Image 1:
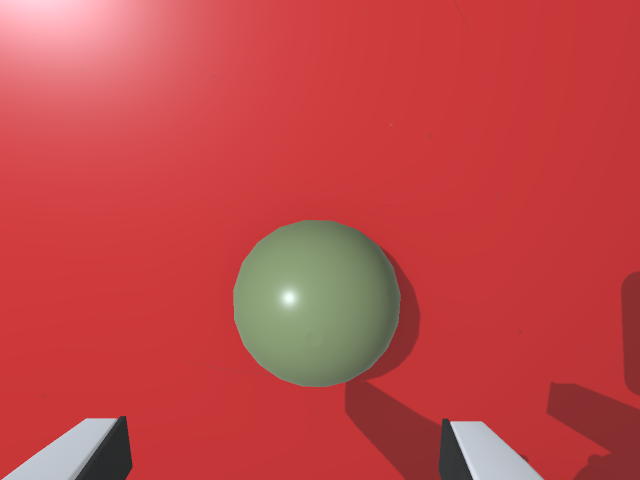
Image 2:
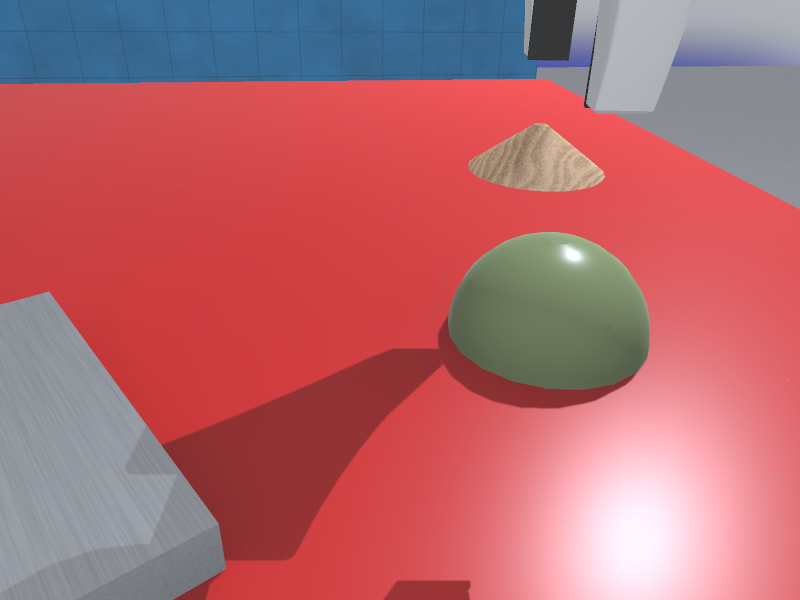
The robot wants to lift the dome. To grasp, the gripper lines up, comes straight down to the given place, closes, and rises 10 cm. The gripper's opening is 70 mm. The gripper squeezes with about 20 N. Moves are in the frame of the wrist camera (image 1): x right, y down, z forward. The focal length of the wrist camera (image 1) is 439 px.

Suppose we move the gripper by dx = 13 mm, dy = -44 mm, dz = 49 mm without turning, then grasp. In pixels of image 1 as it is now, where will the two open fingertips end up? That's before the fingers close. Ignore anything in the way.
[231, 245] and [438, 245]

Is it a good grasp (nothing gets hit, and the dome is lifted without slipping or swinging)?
No.

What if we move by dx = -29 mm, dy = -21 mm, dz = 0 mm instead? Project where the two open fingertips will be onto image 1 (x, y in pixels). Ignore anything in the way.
[2, 347] and [310, 349]

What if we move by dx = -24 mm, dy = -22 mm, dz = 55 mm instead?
[130, 306] and [329, 307]

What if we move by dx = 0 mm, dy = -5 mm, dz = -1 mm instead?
[128, 420] and [441, 422]
